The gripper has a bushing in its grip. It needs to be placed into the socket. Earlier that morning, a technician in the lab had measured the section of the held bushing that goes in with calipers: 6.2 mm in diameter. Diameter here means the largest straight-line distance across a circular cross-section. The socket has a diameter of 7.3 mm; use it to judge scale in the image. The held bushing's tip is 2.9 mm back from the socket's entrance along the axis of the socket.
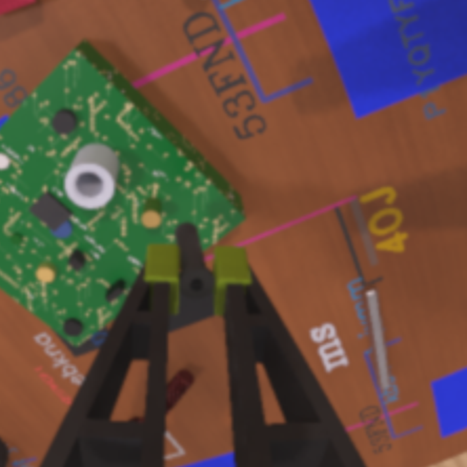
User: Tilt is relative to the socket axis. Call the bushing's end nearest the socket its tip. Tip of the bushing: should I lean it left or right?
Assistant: Right.
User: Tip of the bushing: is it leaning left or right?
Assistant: Left.
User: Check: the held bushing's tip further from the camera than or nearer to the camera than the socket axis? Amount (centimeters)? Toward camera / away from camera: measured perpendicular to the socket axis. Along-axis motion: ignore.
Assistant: further, 0.78 cm
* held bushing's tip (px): x=186, y=232
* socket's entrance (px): x=89, y=186
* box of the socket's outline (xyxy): [75, 173, 103, 198]
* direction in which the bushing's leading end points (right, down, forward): [-0.08, -0.56, 0.83]
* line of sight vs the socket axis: 27 degrees
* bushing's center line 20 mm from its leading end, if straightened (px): x=186, y=276
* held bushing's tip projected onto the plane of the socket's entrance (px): x=186, y=226
